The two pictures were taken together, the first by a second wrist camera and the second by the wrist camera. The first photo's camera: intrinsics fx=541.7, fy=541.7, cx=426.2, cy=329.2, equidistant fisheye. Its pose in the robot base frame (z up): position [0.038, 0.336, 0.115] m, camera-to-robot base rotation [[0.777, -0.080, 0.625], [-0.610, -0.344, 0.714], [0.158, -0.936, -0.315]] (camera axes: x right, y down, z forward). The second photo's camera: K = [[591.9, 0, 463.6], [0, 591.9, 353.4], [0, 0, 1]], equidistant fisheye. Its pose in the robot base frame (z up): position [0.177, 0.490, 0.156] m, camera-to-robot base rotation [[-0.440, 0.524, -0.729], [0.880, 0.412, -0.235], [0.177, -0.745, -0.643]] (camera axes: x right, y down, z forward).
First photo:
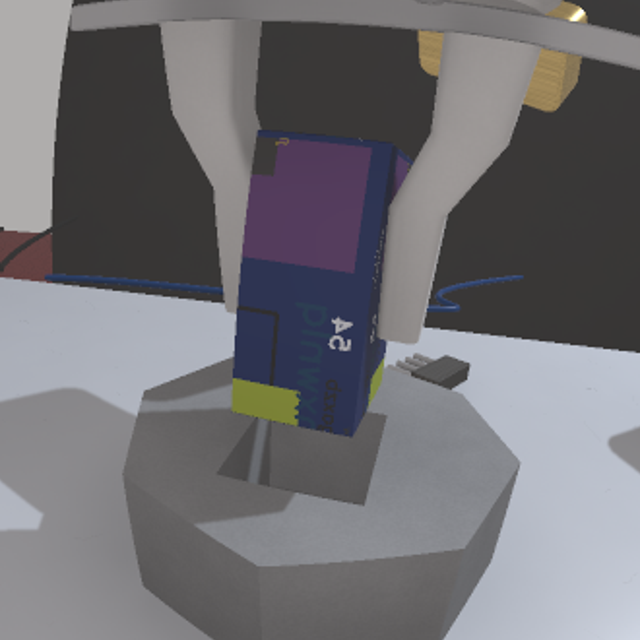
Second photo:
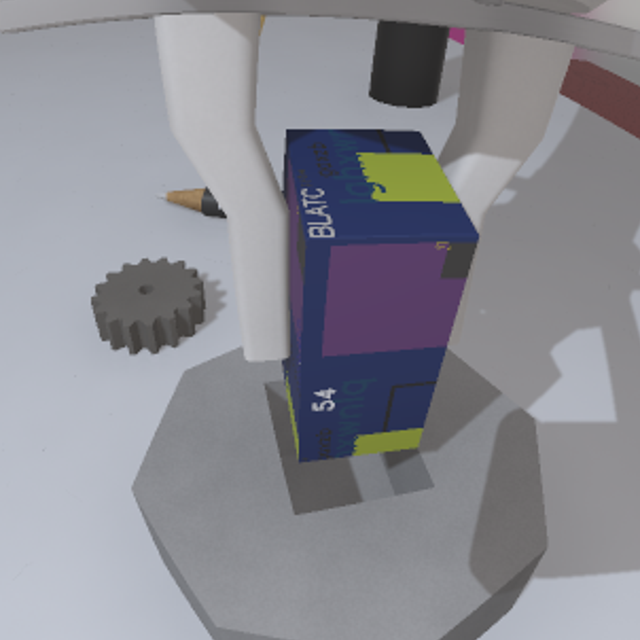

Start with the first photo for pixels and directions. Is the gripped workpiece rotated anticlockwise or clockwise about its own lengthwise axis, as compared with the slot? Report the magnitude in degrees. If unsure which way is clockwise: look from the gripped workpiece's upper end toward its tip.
clockwise, 3 degrees
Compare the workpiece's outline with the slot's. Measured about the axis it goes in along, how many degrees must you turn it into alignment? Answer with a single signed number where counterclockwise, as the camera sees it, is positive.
+3 degrees
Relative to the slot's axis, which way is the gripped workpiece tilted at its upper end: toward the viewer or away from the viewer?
away
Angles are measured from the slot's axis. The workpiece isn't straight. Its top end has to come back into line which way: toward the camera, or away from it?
toward
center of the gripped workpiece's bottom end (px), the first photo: (313, 396)
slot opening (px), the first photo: (311, 442)
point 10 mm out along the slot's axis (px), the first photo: (313, 406)
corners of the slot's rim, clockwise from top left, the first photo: (272, 393), (387, 415), (364, 505), (215, 474)
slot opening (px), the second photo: (343, 432)
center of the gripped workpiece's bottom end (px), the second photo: (343, 392)
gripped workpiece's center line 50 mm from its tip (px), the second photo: (366, 212)
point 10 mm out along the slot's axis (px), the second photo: (344, 405)
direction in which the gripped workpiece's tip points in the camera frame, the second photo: [-0.22, 0.68, 0.70]
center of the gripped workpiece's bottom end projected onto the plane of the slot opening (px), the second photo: (341, 429)
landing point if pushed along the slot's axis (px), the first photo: (310, 444)
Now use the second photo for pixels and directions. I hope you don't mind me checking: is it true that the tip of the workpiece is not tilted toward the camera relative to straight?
Yes
